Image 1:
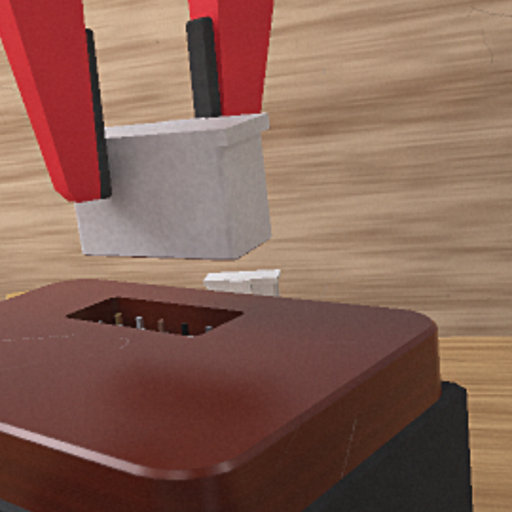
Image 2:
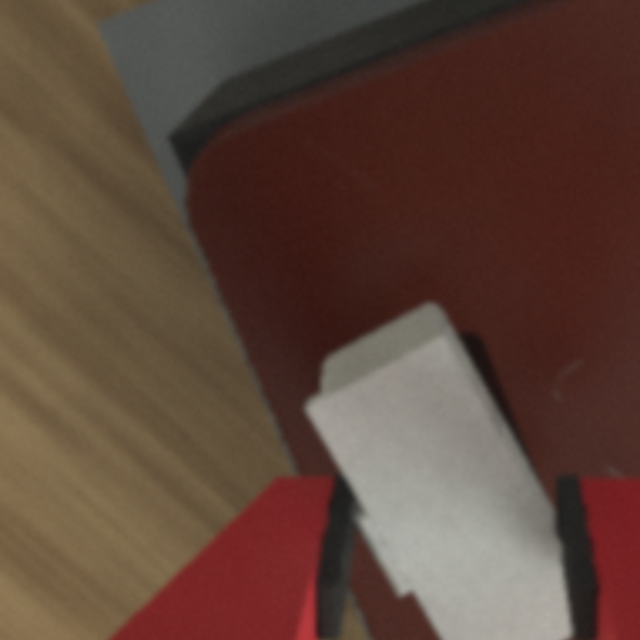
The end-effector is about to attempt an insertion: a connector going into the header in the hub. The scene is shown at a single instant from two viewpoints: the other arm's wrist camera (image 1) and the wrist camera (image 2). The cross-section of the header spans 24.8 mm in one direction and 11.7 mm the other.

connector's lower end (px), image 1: (173, 247)
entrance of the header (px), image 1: (150, 314)
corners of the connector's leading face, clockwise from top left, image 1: (79, 256), (123, 235), (275, 237), (236, 261)
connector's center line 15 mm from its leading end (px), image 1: (158, 137)
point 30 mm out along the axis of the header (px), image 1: (124, 103)
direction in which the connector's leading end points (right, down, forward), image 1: [0.17, 0.96, 0.22]
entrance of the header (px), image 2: (466, 472)
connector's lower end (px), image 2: (446, 451)
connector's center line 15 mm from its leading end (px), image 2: (456, 511)
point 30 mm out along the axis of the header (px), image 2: (475, 611)
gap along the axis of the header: 10.2 mm
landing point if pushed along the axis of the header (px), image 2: (445, 414)
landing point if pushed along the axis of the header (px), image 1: (182, 319)
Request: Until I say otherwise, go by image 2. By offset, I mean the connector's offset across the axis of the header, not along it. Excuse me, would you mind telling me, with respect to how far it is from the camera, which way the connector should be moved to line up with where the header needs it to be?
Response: Farther from the camera
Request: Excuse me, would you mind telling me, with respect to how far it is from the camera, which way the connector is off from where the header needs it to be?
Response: Too near the camera
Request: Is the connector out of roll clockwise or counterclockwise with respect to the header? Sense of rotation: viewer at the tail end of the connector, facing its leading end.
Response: counterclockwise
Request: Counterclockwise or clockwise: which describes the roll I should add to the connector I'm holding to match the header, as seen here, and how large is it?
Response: Clockwise, 7.0°.
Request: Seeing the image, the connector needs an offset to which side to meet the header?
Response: The right
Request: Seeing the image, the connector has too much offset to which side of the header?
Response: The left
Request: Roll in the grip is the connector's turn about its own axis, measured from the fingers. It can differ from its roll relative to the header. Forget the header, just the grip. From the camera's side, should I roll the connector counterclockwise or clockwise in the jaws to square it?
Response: clockwise
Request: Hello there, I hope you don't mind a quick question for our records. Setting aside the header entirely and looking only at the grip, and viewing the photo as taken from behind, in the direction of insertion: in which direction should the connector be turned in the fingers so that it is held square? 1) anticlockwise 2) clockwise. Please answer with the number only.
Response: 2
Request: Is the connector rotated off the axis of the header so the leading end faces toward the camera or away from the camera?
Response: away
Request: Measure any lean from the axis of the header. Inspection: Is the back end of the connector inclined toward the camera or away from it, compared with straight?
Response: The back end is inclined 1.7° toward the camera.
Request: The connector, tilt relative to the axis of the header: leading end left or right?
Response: left
